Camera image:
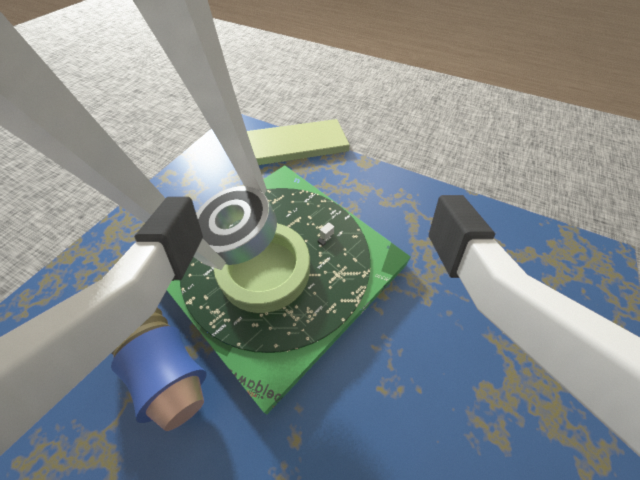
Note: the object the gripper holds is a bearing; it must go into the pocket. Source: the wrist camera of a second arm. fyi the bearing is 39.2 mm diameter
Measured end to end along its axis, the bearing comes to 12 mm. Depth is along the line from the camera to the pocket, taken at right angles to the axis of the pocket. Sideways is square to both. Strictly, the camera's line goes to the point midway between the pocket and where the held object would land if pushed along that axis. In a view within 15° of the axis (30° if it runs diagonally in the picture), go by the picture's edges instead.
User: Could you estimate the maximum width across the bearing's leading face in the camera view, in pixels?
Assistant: 79 px
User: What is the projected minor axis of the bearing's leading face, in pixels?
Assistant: 56 px
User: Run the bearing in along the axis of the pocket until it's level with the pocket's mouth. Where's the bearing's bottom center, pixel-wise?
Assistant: (249, 258)
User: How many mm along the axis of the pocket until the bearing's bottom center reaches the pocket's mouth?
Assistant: 27.4 mm
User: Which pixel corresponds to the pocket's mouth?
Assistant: (262, 259)
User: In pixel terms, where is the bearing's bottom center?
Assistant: (240, 230)
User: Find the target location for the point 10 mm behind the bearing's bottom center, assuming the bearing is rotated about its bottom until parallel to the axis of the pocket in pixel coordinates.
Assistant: (235, 218)
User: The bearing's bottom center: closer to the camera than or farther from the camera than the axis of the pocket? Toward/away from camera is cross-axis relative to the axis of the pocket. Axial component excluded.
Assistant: farther
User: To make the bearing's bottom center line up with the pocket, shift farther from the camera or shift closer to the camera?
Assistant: closer
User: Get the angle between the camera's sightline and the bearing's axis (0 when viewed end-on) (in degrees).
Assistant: 45°
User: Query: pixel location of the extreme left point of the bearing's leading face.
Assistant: (204, 246)
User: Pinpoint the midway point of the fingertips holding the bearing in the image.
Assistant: (238, 226)
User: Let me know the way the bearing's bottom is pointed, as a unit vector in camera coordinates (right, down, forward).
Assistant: [0.21, 0.55, 0.81]
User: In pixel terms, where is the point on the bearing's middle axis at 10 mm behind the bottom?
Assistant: (231, 218)
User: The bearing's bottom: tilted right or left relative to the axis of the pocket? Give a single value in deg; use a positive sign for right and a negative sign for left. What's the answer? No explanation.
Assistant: 12
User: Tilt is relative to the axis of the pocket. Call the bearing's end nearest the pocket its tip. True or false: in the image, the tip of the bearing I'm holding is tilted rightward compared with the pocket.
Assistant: True
